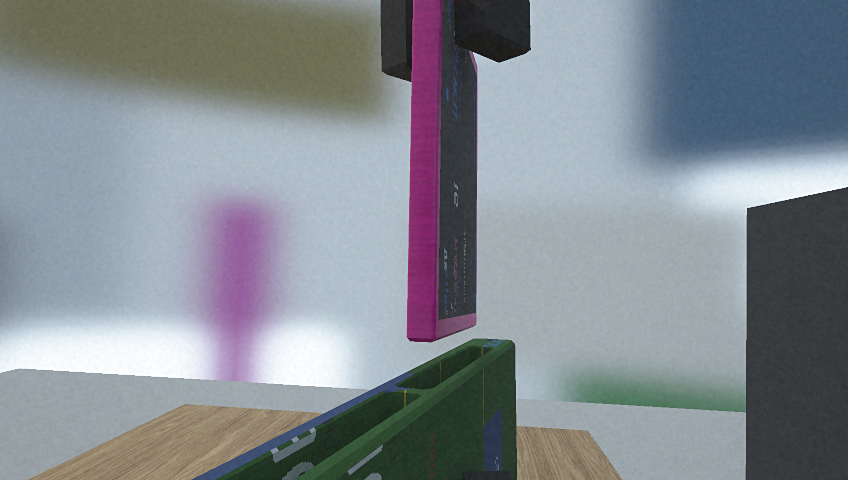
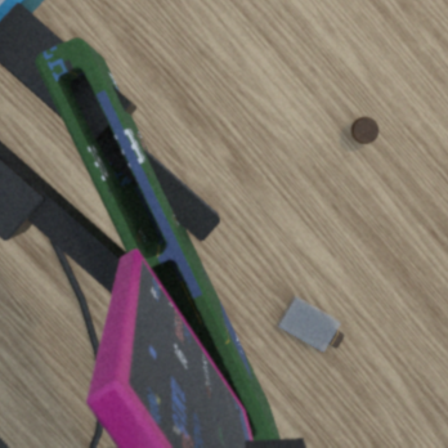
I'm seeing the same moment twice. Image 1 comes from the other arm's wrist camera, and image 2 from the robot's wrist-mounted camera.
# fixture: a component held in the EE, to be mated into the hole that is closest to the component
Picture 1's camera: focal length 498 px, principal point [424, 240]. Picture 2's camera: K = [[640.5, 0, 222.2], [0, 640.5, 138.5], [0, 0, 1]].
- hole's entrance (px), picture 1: [454, 362]
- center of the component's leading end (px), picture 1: [449, 332]
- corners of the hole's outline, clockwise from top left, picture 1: [393, 386], [470, 345], [495, 346], [429, 389]
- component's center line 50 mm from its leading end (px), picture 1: [450, 168]
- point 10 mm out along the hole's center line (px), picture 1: [454, 330]
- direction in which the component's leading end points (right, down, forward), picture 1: [-0.02, 0.99, -0.11]
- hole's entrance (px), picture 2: [203, 353]
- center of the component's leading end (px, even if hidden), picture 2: [183, 336]
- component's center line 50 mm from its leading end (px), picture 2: [190, 409]
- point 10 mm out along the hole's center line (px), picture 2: [205, 363]
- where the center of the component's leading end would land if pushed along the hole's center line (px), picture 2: [183, 325]
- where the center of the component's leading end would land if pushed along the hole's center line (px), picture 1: [449, 370]

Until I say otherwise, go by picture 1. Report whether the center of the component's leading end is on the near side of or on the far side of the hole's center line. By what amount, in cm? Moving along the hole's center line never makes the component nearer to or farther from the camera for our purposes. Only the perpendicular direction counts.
near side, 1.2 cm

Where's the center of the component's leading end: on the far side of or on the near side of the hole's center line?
near side

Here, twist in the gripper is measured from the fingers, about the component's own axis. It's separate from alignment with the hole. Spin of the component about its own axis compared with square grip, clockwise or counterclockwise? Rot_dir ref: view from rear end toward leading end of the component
counterclockwise

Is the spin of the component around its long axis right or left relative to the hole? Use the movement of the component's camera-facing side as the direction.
right

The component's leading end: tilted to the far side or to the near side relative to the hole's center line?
near side

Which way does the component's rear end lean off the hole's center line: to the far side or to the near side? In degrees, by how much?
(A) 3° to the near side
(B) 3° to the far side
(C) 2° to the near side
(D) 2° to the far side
B

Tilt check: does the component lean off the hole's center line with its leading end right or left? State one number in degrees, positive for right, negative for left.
-1

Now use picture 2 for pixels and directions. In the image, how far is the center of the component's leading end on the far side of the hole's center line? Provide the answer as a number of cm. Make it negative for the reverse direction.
-1.1

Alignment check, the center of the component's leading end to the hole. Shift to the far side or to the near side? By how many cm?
far side, 1.1 cm

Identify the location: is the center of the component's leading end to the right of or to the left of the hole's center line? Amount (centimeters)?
left, 0.7 cm

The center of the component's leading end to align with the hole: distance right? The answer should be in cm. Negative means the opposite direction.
+0.7
